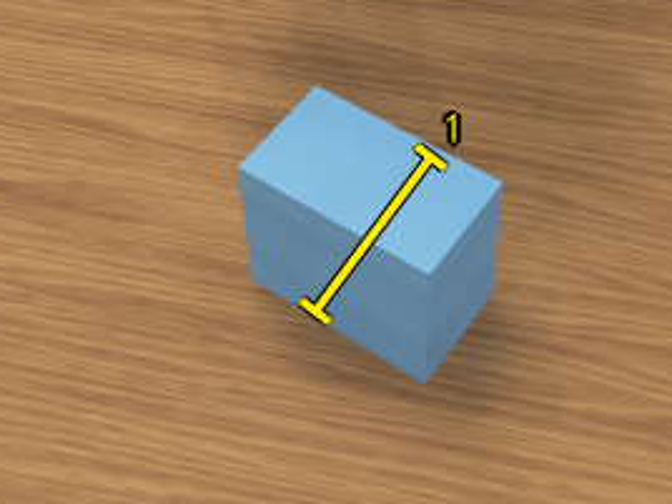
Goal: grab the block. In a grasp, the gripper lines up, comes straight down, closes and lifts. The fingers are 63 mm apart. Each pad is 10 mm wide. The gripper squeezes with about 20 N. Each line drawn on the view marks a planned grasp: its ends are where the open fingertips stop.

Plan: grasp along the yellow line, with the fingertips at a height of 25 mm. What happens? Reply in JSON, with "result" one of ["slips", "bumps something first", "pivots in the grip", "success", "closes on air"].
{"result": "success"}
